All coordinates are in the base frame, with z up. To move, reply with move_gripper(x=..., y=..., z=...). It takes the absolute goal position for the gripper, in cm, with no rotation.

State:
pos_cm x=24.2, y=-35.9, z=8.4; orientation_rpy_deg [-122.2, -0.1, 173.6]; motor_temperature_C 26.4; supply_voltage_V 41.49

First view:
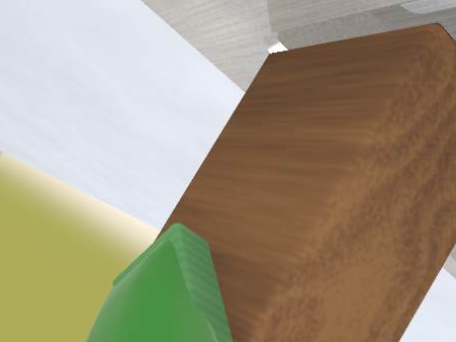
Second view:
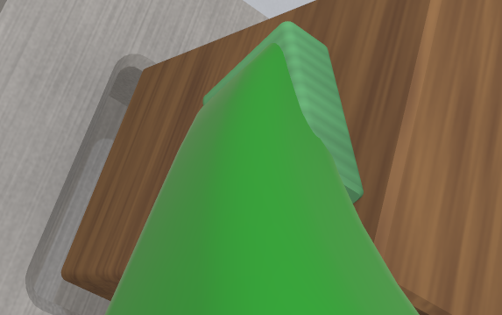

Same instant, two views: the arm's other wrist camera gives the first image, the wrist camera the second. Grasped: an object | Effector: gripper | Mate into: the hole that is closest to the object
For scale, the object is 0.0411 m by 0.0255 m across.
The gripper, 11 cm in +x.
move_gripper(x=35.2, y=-35.9, z=8.4)
